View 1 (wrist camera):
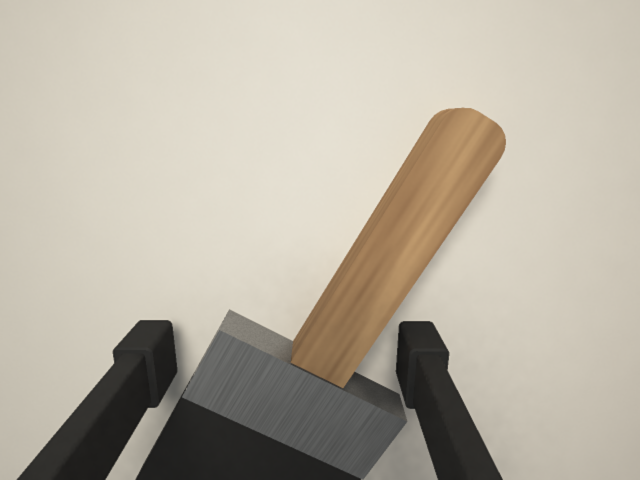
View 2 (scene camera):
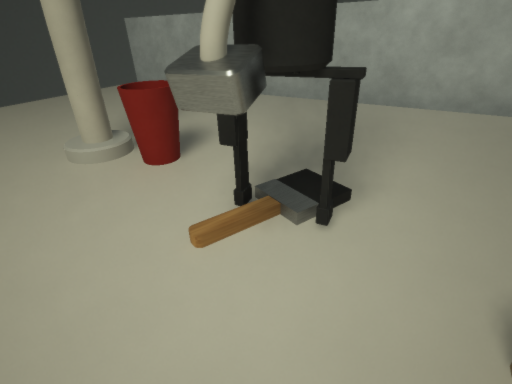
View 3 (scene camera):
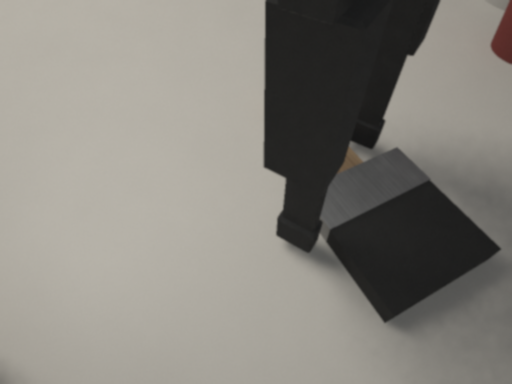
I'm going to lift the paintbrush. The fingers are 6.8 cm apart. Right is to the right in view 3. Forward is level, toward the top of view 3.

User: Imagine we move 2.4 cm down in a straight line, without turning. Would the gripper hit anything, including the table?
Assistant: Yes.
